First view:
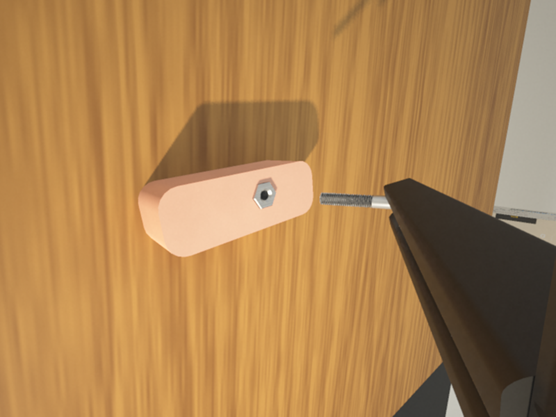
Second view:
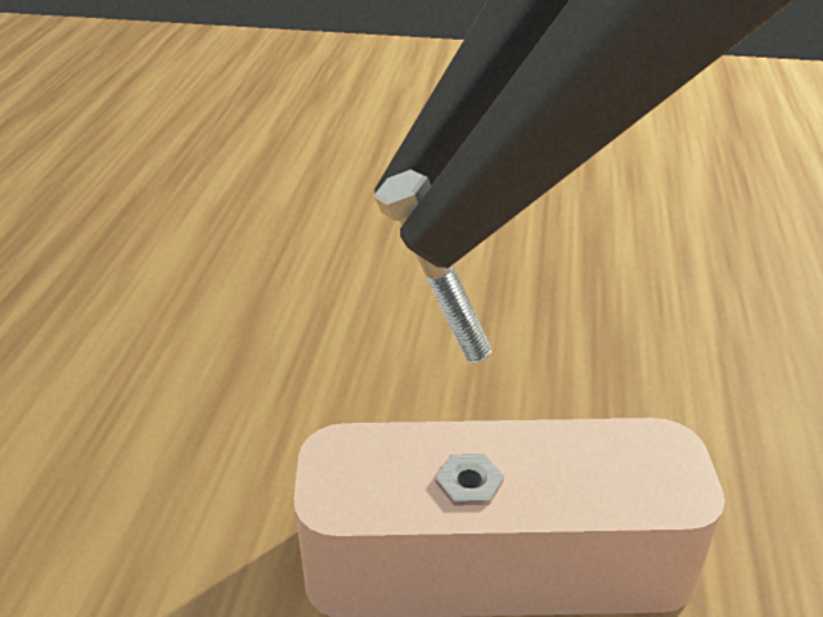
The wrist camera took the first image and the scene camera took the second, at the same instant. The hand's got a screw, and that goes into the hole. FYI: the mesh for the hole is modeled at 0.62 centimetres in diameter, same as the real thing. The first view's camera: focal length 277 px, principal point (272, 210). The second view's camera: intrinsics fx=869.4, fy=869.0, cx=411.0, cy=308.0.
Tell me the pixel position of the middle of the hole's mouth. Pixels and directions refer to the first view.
(265, 195)
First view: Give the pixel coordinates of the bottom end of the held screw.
(321, 198)
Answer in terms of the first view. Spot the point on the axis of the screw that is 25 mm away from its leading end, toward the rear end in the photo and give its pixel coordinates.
(376, 201)
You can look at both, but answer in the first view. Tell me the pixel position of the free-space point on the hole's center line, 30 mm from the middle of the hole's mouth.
(301, 202)
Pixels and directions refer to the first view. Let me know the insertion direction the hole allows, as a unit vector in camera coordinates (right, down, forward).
[-0.64, -0.16, 0.76]
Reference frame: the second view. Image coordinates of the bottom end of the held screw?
(478, 353)
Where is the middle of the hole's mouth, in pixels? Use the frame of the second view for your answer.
(469, 475)
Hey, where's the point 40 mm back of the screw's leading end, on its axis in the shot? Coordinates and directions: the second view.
(407, 202)
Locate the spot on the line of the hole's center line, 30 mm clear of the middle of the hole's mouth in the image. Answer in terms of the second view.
(475, 386)
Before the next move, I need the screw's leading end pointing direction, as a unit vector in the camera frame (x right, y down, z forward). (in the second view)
[0.38, 0.74, 0.56]
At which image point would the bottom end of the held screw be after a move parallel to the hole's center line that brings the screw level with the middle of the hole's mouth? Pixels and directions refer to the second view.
(470, 487)
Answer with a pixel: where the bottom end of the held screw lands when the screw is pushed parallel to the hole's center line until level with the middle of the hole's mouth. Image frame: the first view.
(265, 189)
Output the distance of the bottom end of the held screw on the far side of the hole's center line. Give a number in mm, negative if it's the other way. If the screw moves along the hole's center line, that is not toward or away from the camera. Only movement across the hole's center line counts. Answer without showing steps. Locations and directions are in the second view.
-4
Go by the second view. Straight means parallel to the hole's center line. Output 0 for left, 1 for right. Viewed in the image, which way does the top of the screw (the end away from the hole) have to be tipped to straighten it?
1
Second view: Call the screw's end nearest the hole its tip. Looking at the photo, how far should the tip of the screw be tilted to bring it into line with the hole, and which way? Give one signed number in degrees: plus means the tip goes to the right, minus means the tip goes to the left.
-22°
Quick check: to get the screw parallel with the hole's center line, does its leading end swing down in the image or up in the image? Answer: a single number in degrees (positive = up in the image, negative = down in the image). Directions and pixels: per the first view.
6
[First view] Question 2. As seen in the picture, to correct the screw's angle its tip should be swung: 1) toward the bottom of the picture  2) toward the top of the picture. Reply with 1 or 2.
2
